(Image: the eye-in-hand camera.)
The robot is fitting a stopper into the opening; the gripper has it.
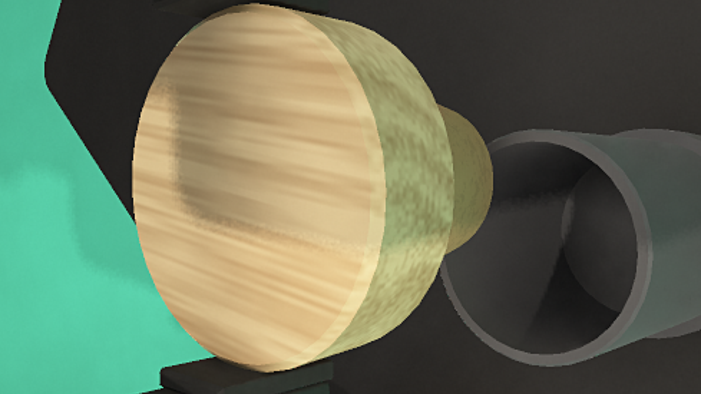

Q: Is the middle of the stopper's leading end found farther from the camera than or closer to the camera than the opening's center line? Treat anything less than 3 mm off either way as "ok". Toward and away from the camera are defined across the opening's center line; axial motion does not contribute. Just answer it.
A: Farther

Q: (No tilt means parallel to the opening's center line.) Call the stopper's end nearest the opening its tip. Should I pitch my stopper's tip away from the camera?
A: No.

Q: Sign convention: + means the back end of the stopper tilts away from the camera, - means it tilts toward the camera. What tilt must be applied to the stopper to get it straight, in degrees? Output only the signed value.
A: +4.2

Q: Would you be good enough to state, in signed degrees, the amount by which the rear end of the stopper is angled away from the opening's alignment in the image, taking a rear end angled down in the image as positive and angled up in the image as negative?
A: +2.1°

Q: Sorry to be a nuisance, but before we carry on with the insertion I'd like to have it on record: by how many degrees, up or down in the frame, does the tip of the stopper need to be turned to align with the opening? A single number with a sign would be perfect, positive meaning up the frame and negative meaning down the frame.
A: -2.1°

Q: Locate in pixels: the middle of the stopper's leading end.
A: [425, 180]

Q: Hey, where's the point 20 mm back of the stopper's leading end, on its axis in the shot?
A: [339, 185]

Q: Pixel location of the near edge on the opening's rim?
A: [637, 246]

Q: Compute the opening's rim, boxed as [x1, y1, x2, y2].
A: [443, 141, 637, 354]

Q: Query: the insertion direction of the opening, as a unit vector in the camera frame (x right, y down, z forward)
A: [0.71, -0.03, 0.70]

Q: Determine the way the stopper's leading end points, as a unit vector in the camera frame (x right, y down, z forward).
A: [0.66, -0.06, 0.75]

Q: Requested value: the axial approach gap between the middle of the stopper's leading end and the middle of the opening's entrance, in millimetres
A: 3.7

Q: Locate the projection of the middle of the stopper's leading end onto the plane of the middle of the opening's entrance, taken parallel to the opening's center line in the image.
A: [440, 180]
